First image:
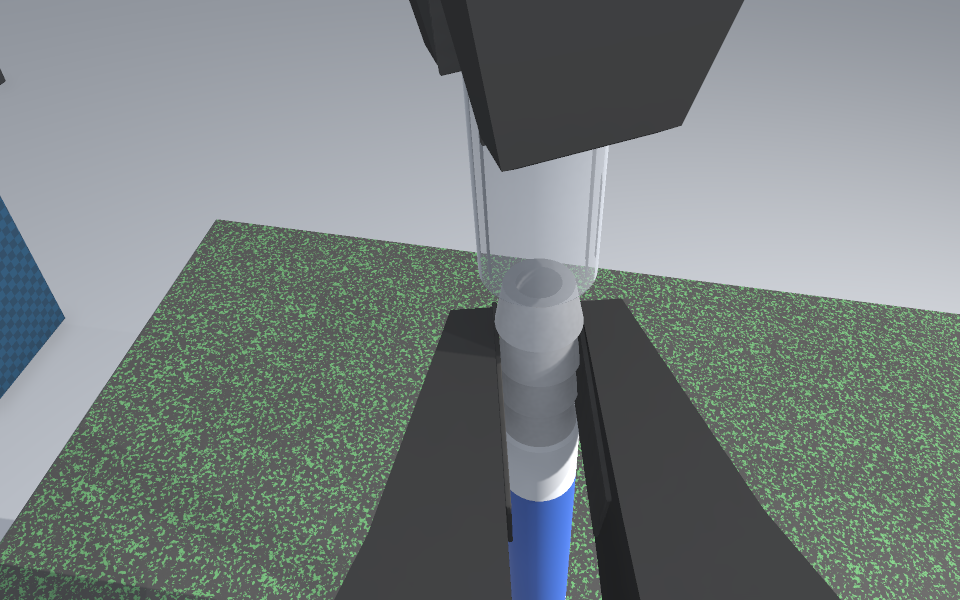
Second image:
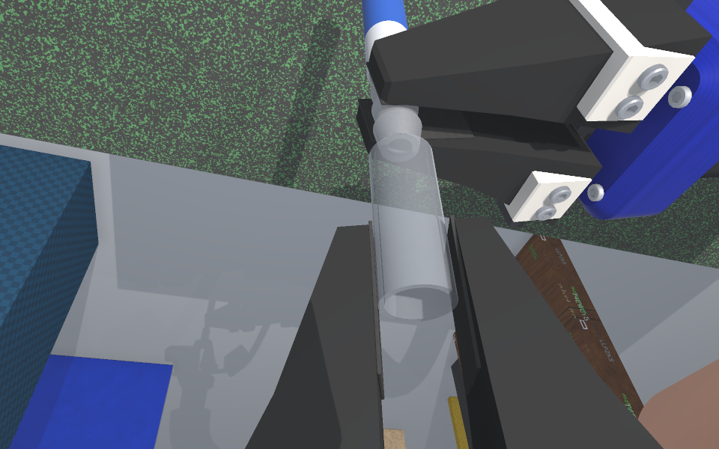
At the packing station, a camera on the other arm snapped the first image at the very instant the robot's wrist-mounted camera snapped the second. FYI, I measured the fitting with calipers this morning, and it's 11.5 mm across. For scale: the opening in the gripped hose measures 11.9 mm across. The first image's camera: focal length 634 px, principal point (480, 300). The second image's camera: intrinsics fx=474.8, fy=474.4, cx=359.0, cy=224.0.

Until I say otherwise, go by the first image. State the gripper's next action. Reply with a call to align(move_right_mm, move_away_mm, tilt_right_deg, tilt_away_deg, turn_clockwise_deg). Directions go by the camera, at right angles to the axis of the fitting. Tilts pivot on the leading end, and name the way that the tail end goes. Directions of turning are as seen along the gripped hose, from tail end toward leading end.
align(0.2, 0.0, 0, 0, 0)
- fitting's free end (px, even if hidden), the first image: (539, 282)
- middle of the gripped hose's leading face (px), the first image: (537, 267)
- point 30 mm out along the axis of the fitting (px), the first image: (540, 34)
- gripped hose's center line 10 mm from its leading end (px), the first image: (537, 198)
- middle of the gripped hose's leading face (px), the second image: (400, 156)
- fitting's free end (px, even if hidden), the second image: (399, 148)
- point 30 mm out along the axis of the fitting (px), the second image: (413, 260)
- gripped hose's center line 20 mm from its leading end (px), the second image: (409, 228)
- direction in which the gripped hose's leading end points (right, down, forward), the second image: [-0.03, -0.80, 0.60]
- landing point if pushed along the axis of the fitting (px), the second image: (399, 148)
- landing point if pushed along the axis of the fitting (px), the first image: (537, 282)
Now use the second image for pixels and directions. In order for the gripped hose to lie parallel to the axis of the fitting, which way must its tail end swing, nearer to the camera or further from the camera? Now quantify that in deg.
0 deg
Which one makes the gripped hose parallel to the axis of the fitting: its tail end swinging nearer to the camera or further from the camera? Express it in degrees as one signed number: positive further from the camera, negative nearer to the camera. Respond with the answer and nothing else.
0
